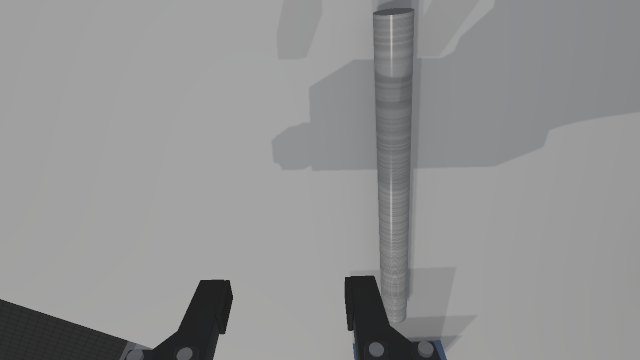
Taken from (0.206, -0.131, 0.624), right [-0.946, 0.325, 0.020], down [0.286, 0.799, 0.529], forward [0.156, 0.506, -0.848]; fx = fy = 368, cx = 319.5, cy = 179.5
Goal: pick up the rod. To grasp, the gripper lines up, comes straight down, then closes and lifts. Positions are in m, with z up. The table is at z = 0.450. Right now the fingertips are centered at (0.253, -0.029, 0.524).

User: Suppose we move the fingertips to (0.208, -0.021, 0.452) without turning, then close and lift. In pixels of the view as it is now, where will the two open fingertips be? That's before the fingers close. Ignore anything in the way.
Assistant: (336, 177) and (416, 175)

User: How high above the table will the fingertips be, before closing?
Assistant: 0.002 m

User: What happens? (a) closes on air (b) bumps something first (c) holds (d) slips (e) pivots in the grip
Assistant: c

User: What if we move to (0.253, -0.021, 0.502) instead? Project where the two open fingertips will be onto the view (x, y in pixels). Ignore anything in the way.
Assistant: (249, 262) and (346, 259)
